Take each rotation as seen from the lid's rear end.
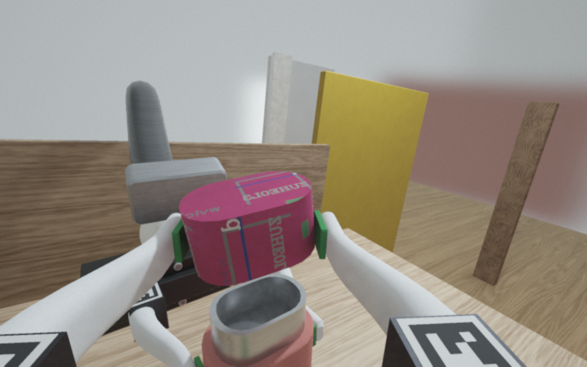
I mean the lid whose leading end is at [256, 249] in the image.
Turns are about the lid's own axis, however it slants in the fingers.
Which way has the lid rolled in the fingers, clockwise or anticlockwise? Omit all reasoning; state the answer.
anticlockwise
